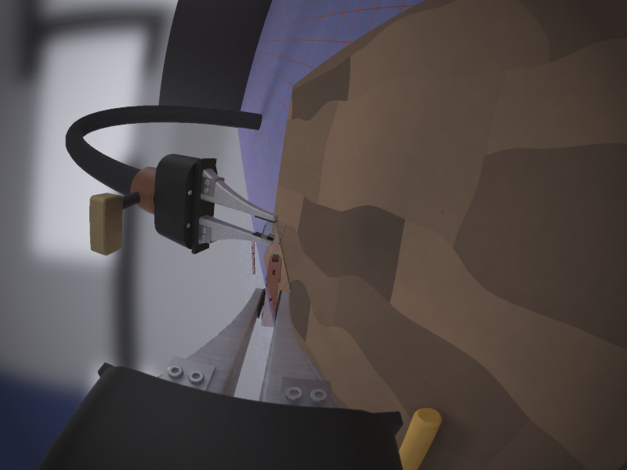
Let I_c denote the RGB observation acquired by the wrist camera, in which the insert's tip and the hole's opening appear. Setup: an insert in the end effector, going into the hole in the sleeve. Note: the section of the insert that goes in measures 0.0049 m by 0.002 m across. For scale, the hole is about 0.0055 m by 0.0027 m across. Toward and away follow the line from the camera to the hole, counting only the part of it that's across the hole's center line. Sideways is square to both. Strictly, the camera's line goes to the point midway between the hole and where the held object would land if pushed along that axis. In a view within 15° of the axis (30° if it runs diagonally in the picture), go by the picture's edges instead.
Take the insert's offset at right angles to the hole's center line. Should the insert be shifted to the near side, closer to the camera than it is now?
Yes
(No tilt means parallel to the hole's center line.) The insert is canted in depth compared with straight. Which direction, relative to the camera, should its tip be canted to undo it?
Toward the camera
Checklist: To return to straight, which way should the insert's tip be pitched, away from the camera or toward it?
The tip should be pitched 5.0° toward the camera.
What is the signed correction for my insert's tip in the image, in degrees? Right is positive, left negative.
5.5°
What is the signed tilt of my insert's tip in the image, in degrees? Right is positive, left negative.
-5.5°
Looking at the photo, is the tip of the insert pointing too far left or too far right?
It's pointing too far left.
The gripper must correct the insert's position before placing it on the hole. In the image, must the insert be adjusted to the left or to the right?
To the left
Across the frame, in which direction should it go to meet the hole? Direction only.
left
